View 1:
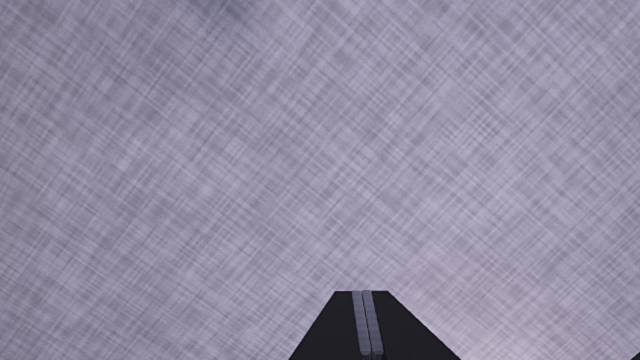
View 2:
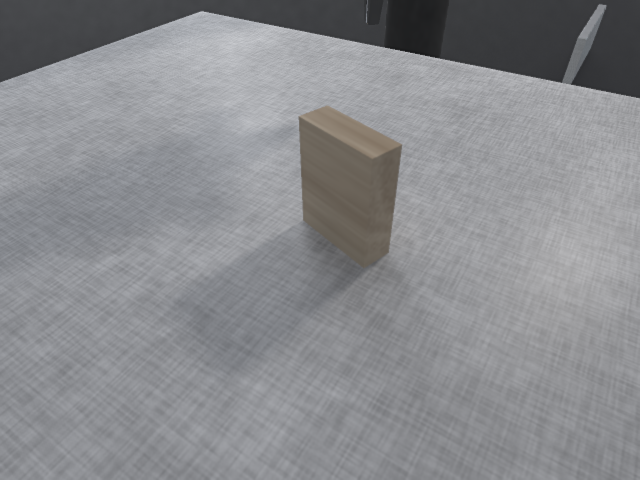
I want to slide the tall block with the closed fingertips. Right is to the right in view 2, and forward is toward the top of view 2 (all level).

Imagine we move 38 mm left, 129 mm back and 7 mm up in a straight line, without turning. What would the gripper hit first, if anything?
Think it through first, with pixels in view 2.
Path of the gripper's tip: (371, 22) to (325, 80)
Height above the table: 67 mm to 74 mm
Nothing is in the way.
Answer: Nothing
